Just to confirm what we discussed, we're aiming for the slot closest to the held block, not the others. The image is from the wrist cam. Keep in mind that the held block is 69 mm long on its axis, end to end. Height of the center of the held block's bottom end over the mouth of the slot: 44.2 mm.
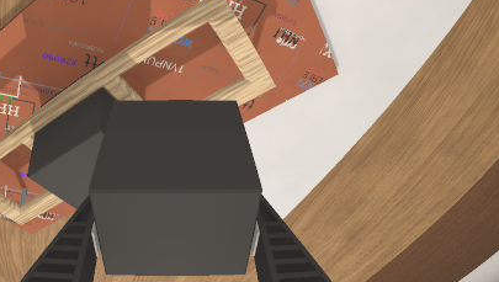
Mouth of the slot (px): [184, 79]
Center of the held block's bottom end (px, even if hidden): [175, 140]
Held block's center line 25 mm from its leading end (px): [175, 169]
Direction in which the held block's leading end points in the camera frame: [0.00, -0.59, 0.81]
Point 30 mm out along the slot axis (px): [192, 111]
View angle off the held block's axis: 32.6°
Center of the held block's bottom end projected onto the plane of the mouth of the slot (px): [166, 89]
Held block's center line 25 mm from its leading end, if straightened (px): [181, 177]
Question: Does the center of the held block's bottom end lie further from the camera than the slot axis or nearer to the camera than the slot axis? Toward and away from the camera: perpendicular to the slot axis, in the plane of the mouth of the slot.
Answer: Further
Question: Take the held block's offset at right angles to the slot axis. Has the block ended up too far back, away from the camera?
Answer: Yes
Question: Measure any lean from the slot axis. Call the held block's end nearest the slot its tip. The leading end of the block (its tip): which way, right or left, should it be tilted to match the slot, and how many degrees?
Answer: Left, 4.7°
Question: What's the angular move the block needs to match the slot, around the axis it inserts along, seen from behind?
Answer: 33.0 degrees counterclockwise
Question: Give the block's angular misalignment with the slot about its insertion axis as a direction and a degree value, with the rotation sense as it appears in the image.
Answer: clockwise 33.0 deg
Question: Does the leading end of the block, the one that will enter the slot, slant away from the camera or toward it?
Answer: away
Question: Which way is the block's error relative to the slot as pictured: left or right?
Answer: Left
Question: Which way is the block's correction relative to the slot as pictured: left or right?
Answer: Right
